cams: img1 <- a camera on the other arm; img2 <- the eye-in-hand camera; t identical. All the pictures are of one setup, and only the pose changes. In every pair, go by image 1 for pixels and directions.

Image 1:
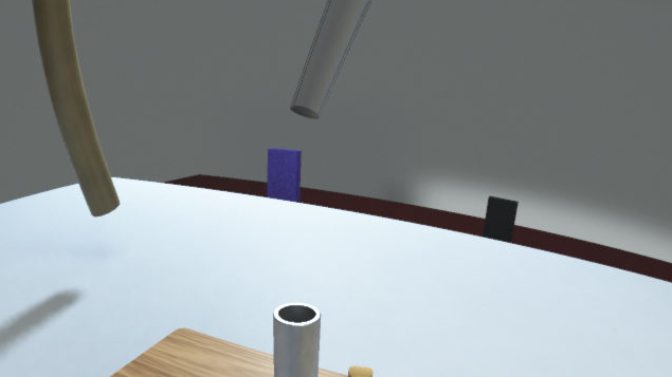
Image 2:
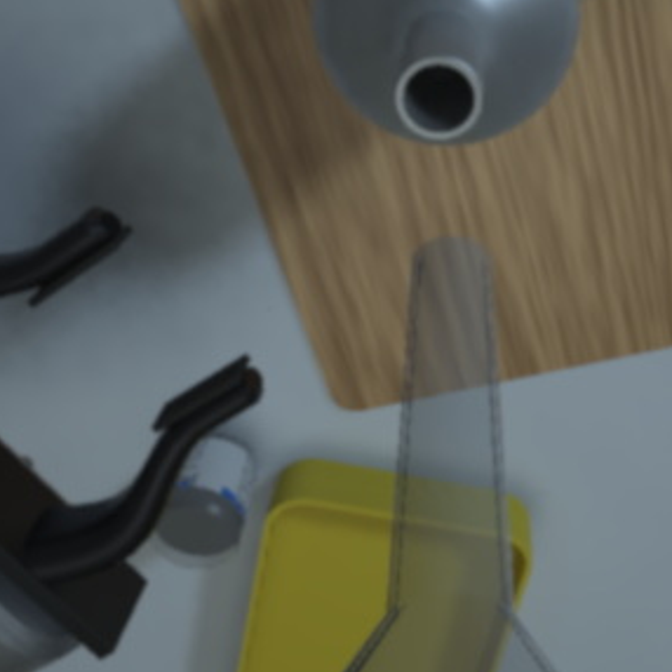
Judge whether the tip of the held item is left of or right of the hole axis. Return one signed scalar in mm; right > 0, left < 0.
0
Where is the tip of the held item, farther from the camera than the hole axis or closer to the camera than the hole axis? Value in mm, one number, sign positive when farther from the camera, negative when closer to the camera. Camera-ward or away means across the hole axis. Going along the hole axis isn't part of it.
4
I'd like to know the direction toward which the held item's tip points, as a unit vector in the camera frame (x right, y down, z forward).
[-0.35, 0.76, 0.54]

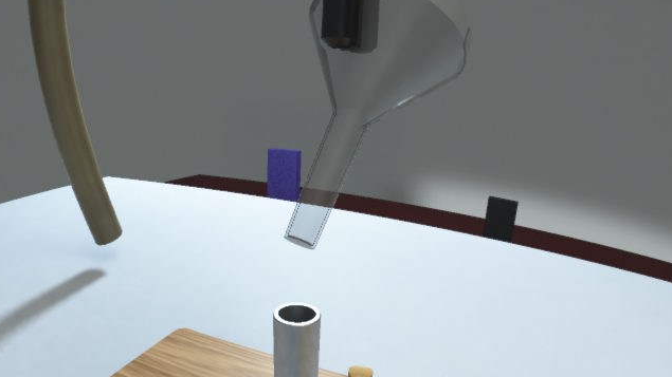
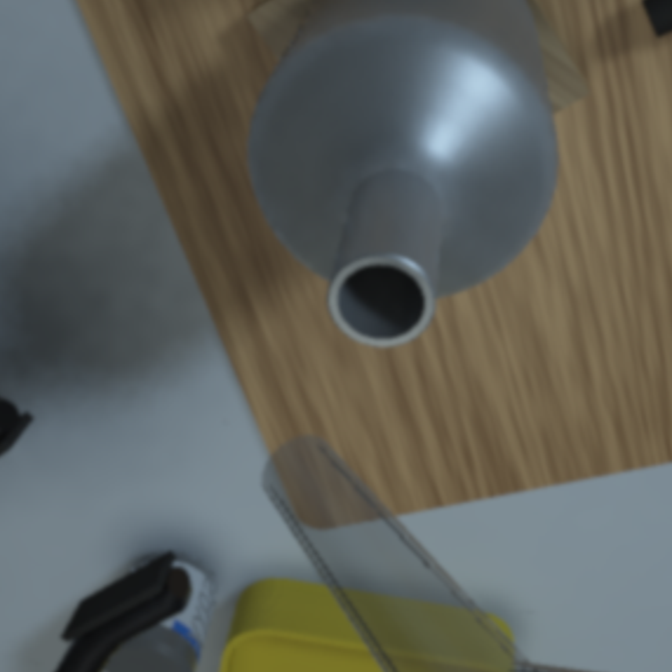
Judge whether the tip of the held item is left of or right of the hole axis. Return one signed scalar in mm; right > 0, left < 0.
0
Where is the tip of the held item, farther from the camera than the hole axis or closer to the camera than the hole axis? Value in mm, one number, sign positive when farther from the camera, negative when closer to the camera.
-11
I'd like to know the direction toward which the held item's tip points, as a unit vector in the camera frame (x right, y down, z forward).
[-0.36, 0.93, -0.11]

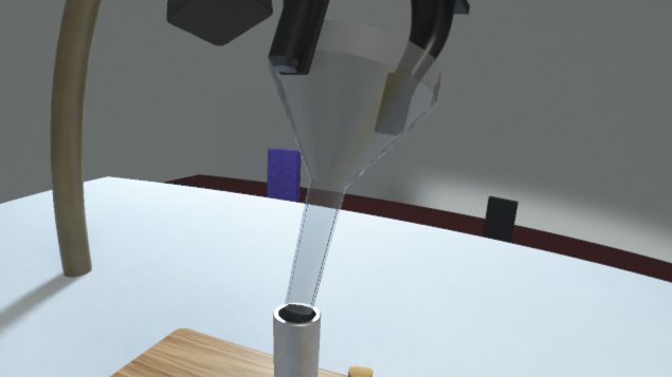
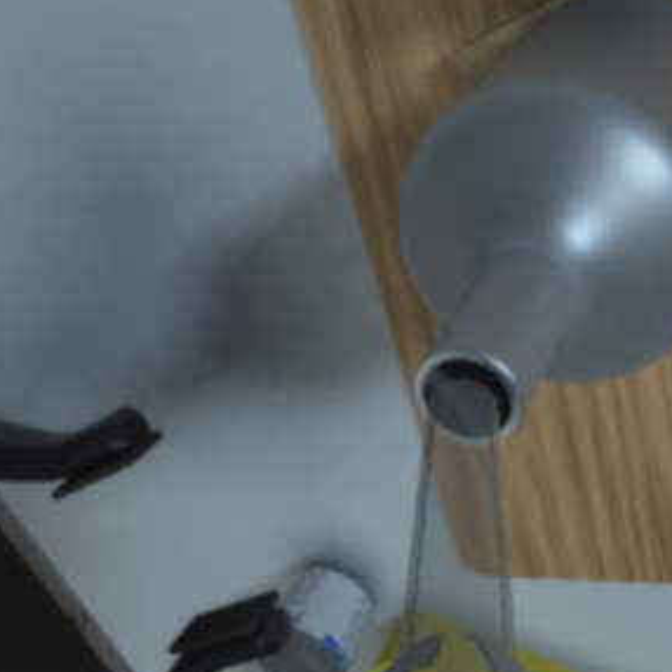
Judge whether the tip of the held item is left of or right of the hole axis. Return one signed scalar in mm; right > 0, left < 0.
0
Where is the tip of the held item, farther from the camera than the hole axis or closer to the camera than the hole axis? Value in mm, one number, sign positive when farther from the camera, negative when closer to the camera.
0
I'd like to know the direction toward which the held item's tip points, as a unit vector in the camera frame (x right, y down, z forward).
[-0.23, 0.96, 0.15]

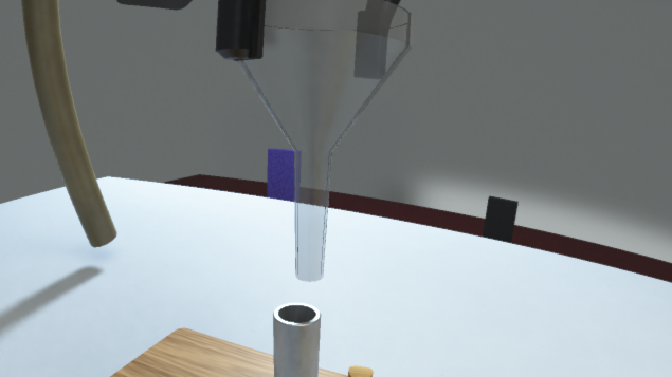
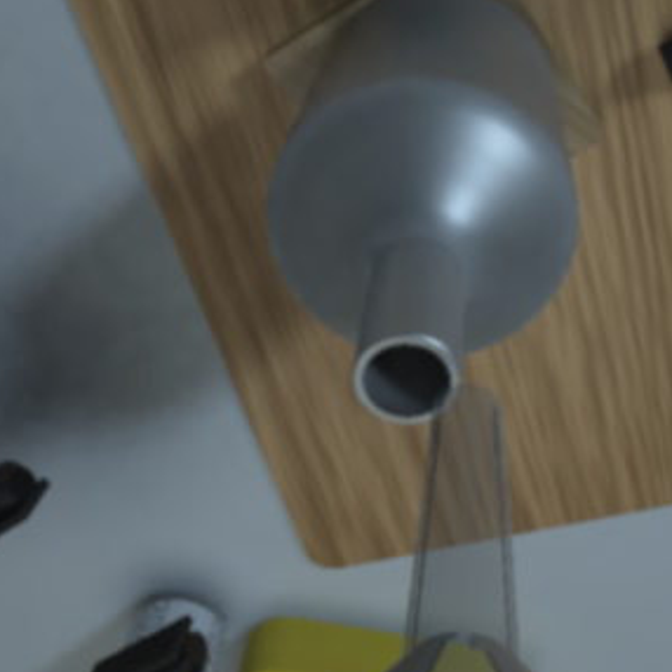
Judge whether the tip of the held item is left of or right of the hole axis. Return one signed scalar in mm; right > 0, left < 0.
4
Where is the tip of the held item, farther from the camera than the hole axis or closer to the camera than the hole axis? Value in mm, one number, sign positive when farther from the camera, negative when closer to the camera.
9
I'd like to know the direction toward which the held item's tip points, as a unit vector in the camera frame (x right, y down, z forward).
[-0.04, 0.92, 0.40]

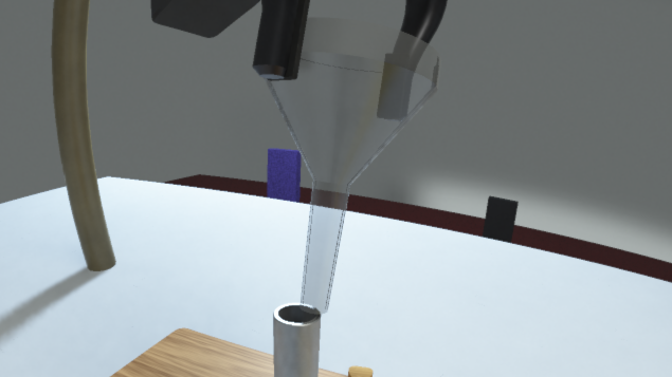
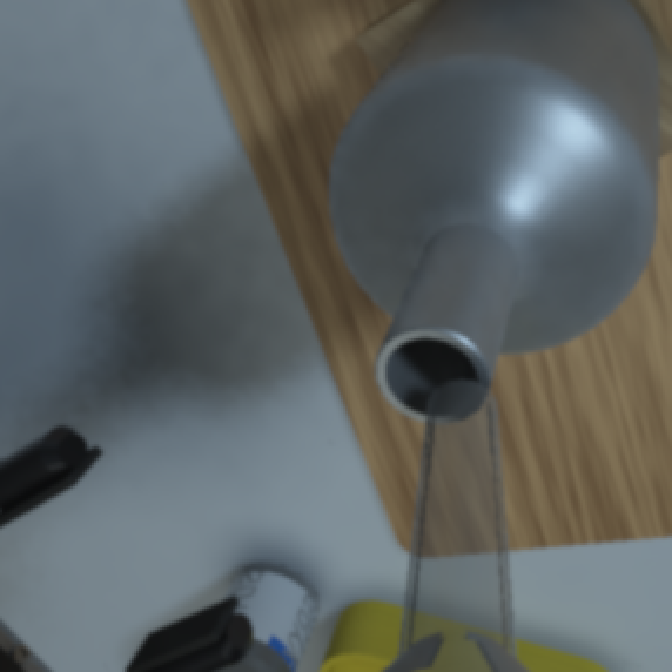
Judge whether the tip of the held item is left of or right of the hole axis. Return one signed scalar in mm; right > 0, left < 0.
6
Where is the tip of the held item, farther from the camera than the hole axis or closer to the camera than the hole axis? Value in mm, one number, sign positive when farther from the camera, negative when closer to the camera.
1
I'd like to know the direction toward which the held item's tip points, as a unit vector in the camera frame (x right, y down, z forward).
[-0.14, 0.96, 0.26]
